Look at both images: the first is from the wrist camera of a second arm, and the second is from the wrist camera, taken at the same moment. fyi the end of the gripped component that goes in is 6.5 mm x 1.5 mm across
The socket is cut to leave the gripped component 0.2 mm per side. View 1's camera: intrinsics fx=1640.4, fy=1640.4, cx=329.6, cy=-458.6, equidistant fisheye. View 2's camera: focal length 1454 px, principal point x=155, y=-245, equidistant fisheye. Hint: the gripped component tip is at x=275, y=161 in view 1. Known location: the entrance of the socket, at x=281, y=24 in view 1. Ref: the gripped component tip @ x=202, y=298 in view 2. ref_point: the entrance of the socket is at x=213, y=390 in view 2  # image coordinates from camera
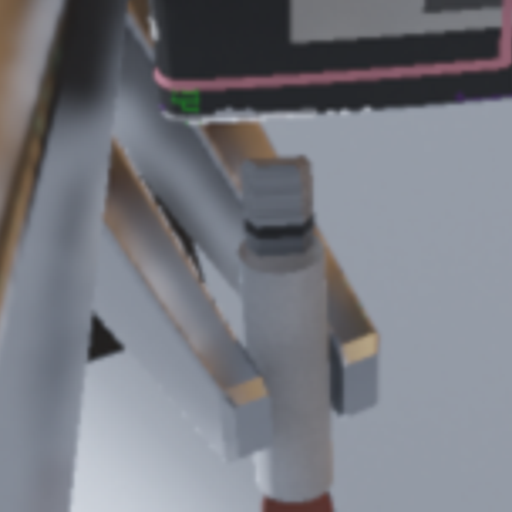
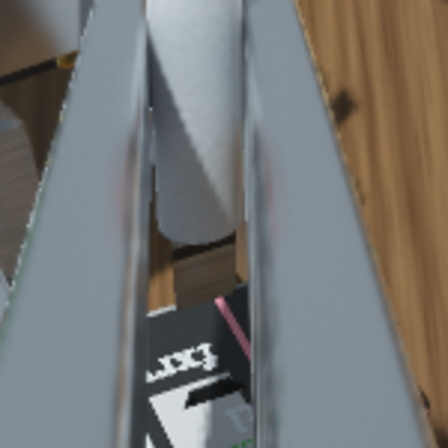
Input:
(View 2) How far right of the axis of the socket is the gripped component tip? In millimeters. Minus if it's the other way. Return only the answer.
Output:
-1

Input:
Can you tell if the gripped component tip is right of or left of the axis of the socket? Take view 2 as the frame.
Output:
Left

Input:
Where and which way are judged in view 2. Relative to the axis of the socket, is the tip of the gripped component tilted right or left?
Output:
Right

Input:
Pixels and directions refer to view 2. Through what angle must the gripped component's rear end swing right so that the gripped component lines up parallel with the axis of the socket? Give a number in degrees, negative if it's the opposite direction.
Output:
2

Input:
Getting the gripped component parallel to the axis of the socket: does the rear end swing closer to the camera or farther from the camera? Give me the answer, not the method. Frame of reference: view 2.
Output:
Closer

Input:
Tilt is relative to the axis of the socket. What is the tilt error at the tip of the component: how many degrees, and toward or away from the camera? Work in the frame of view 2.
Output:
5° toward the camera

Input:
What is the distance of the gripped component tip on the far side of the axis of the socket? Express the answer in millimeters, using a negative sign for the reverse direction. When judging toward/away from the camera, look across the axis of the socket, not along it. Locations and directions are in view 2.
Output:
0
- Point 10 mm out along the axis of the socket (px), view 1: x=285, y=111
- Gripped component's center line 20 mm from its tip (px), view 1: x=285, y=319
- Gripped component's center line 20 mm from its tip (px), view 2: x=198, y=143
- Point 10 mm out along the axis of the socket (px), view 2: x=215, y=334
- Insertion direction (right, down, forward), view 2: [0.01, 0.87, 0.49]
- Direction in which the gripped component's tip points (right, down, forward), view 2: [0.04, 0.91, 0.41]
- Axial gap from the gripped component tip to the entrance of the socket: 15 mm
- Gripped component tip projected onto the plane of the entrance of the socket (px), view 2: x=200, y=387
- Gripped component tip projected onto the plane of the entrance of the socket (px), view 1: x=270, y=32

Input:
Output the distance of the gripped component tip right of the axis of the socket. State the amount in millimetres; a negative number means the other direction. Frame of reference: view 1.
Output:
-1

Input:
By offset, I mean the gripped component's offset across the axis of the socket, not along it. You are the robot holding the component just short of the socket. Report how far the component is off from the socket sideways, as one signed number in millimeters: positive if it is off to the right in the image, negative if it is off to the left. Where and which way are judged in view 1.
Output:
-1 mm

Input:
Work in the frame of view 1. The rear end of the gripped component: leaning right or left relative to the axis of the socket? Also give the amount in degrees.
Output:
1 degree right

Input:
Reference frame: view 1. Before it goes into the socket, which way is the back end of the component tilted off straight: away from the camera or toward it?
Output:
The back end is tilted 6° toward the camera.
